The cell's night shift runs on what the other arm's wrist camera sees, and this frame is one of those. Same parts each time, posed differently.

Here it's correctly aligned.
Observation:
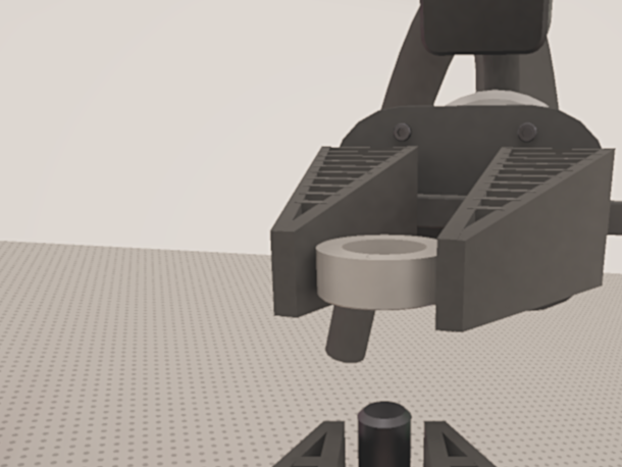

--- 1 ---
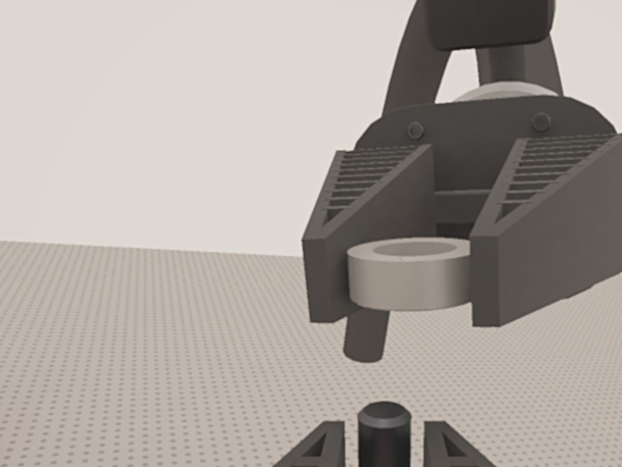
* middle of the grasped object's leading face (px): (416, 294)
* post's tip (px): (384, 409)

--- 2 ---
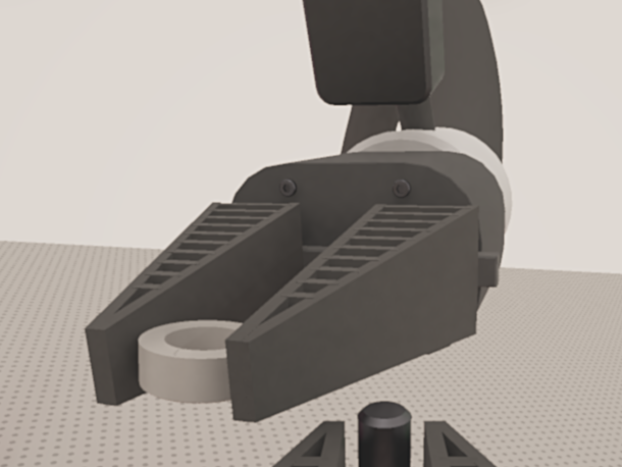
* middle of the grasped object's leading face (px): (206, 379)
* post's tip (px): (384, 409)

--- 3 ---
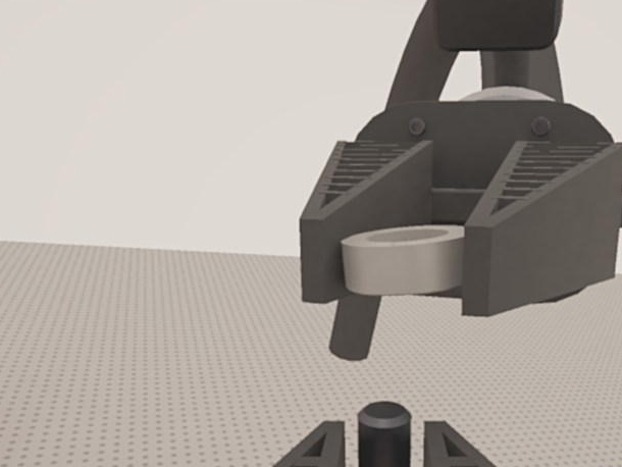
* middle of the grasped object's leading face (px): (410, 280)
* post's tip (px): (384, 409)

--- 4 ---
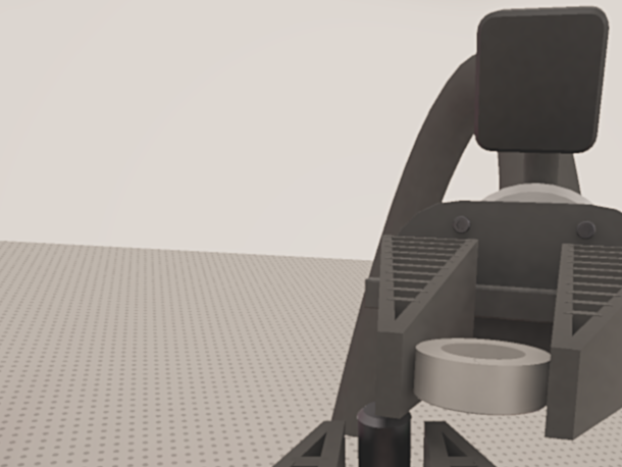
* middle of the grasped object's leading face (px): (479, 396)
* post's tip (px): (384, 409)

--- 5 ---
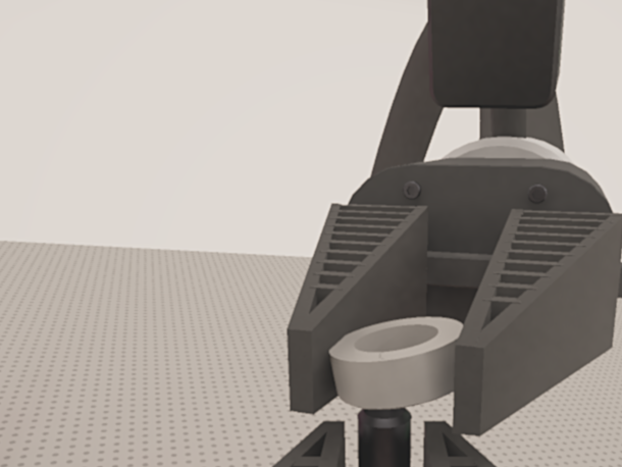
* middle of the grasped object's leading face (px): (404, 382)
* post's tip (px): (384, 409)

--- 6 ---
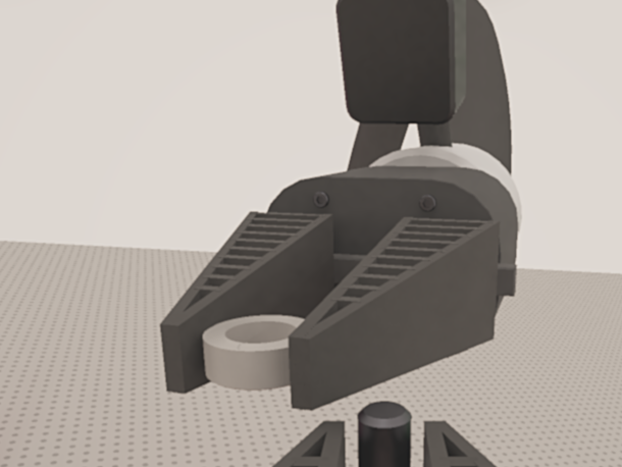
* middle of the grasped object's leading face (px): (263, 368)
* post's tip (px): (384, 409)
